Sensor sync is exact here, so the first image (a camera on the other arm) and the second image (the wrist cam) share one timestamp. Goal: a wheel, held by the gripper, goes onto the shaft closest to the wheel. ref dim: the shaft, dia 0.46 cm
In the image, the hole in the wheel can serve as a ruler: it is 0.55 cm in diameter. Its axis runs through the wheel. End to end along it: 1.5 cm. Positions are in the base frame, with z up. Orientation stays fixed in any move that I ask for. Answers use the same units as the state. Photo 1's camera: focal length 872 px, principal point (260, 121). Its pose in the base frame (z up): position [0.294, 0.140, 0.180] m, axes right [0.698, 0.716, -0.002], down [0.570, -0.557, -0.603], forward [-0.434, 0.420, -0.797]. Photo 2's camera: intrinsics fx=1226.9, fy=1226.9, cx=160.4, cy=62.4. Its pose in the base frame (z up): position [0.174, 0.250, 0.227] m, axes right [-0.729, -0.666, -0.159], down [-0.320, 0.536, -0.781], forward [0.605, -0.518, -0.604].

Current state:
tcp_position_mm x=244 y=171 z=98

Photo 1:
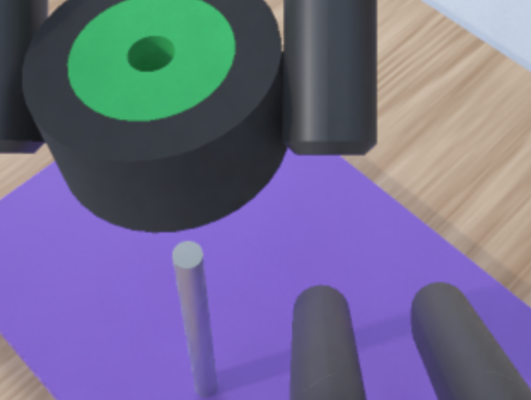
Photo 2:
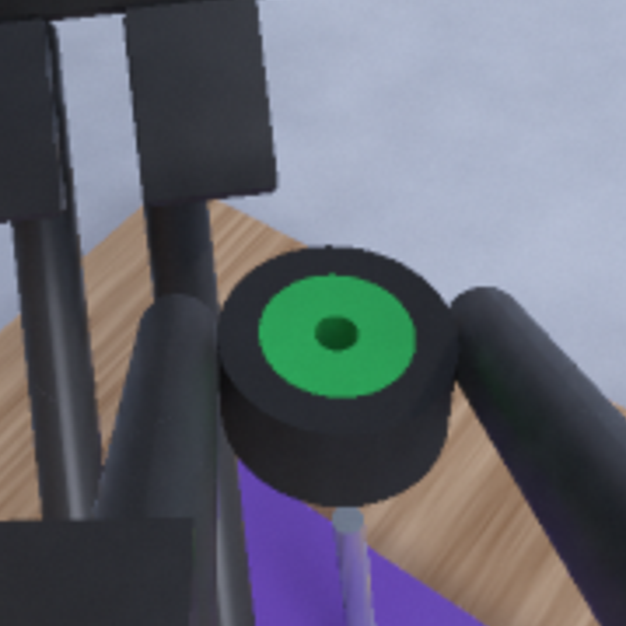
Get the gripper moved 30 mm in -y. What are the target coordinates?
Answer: x=244 y=141 z=98
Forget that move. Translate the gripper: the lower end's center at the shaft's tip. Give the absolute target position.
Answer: x=245 y=170 z=70
